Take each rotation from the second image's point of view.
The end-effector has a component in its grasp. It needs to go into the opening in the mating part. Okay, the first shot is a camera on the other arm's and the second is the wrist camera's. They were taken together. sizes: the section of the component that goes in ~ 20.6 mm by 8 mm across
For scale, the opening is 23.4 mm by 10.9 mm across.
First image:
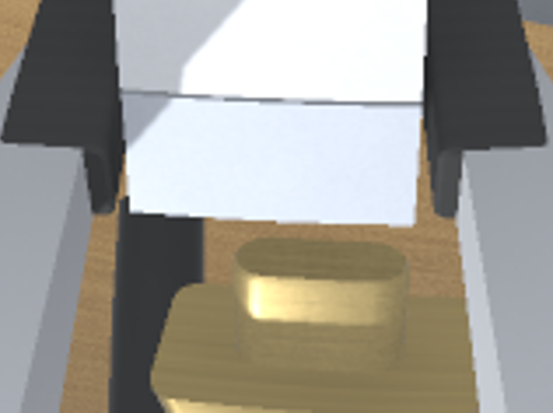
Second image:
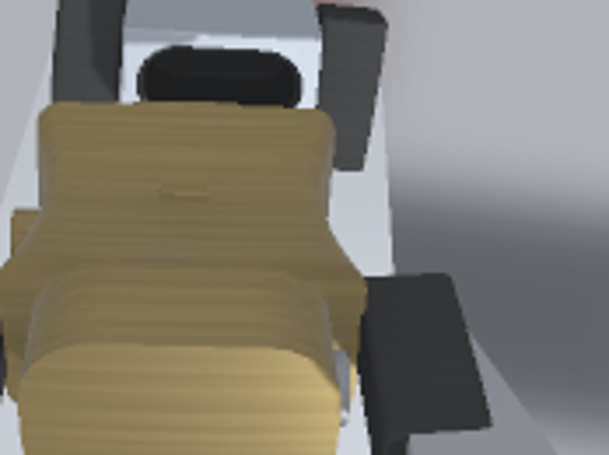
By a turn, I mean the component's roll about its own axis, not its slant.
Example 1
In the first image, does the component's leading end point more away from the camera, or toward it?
toward
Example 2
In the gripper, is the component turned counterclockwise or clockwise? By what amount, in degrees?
clockwise, 2°
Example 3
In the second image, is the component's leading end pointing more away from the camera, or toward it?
away
